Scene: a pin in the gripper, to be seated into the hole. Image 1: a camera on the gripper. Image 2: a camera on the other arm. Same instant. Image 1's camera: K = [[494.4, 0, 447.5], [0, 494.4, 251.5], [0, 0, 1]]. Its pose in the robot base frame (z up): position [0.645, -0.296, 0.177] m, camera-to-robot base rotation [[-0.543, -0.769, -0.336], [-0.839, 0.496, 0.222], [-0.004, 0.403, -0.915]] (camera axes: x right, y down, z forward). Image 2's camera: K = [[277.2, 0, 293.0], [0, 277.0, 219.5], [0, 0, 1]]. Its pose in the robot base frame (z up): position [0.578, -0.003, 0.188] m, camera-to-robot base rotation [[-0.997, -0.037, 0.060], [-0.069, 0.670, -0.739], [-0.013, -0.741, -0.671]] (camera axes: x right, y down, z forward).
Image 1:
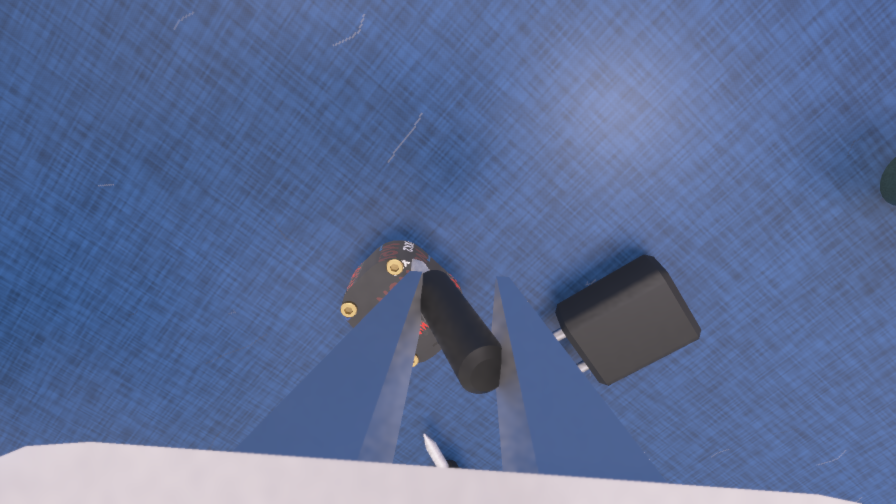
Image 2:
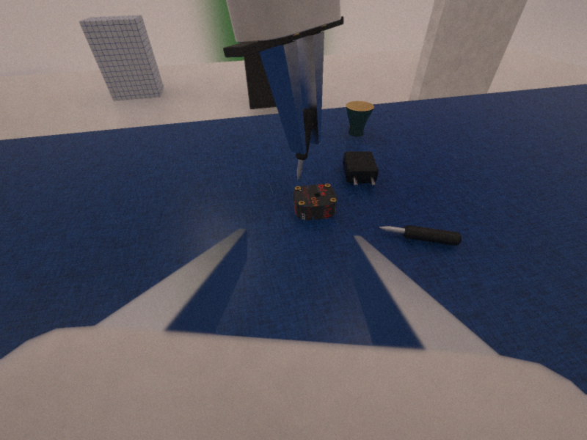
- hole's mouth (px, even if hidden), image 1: [409, 317]
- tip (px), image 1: [413, 259]
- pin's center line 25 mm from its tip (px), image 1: [432, 289]
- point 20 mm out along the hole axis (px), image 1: [404, 348]
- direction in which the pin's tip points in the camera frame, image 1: [-0.30, -0.34, 0.89]
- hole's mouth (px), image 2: [317, 194]
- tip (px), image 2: [298, 179]
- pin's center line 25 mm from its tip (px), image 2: [301, 156]
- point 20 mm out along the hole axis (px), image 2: [318, 177]
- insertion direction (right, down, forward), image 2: [0.01, 0.74, 0.67]
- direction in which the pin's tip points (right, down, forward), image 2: [-0.13, 0.89, 0.44]
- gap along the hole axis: 5.8 mm
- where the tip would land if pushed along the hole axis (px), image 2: [298, 184]
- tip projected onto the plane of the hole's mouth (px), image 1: [414, 252]
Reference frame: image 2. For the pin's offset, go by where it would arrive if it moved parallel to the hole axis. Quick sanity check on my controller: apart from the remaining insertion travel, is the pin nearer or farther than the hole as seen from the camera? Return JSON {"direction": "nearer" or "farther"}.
{"direction": "farther"}
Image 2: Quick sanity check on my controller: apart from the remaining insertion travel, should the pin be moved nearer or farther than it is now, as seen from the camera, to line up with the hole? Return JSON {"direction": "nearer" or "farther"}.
{"direction": "nearer"}
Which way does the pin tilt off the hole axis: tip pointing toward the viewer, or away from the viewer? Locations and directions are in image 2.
toward
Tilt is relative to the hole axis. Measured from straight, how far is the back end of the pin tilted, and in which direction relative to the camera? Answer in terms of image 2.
16°, away from the camera
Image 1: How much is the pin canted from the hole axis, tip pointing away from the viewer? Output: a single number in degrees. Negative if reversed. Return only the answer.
+6
